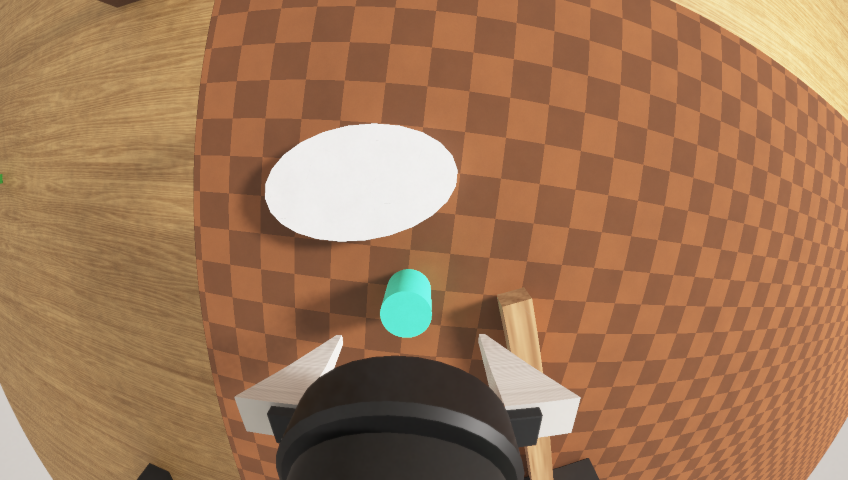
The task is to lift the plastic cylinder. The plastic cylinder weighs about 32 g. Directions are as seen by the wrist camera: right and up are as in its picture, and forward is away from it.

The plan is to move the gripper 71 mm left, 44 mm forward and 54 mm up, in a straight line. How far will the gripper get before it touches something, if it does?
All the way
